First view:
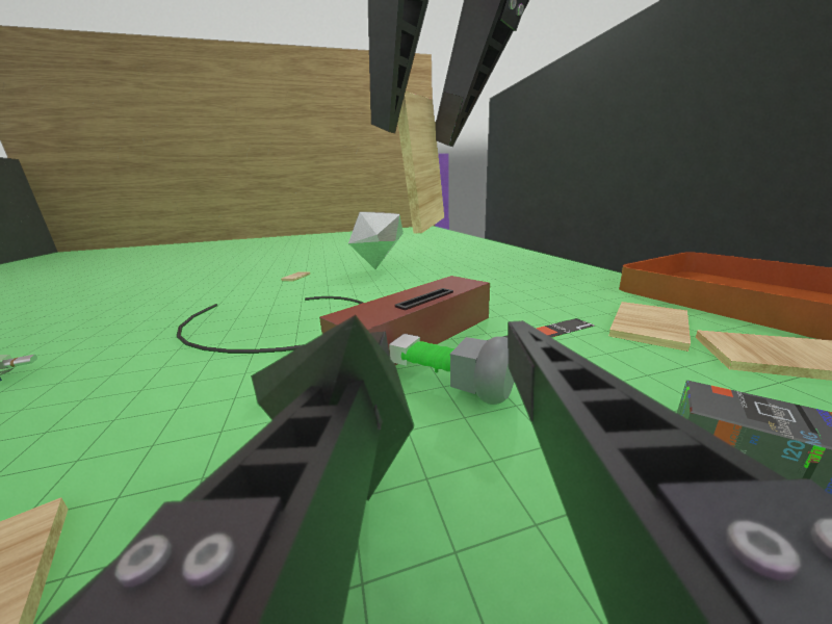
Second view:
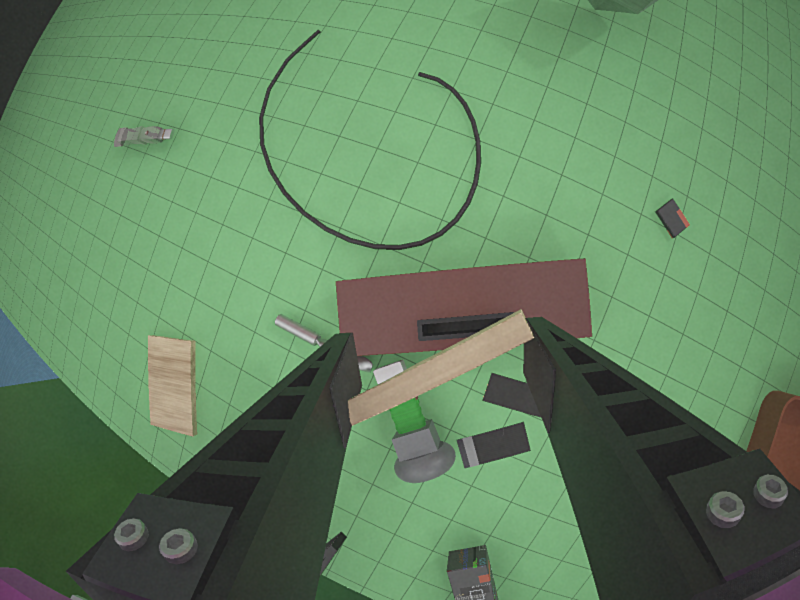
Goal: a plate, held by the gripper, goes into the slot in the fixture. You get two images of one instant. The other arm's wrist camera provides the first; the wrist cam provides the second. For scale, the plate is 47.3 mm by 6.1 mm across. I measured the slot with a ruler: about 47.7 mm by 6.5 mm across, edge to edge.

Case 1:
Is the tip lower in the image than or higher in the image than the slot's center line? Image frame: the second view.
Lower
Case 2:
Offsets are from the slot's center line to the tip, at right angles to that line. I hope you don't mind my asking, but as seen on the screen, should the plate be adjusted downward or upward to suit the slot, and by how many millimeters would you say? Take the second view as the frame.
Upward, 4.4 mm
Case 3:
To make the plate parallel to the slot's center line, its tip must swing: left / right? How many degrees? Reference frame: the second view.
Left, 8°
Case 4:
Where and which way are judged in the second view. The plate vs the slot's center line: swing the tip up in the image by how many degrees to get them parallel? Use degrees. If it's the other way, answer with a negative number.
0
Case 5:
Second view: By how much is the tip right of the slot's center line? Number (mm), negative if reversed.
+2.6
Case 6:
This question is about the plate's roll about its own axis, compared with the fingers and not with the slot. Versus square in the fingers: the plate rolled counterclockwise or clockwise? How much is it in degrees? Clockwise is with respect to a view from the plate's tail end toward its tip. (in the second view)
Counterclockwise, 23°
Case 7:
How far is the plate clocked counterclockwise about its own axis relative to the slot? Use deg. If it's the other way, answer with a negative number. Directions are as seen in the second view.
+23
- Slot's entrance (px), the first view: [425, 297]
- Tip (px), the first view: [430, 225]
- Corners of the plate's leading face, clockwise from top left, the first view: [413, 233], [436, 218], [444, 217], [422, 233]
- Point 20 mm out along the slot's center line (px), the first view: [424, 270]
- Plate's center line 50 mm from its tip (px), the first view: [420, 143]
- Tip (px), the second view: [472, 343]
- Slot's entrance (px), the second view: [466, 326]
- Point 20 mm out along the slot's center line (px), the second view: [466, 328]
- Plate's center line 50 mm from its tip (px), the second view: [450, 359]
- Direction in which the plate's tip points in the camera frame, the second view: [0.29, 0.00, 0.96]
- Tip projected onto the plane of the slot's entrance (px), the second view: [471, 335]
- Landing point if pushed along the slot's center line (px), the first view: [431, 297]
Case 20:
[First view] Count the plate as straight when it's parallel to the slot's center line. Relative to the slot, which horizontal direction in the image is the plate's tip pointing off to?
Right
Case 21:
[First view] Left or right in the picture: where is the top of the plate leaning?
Left
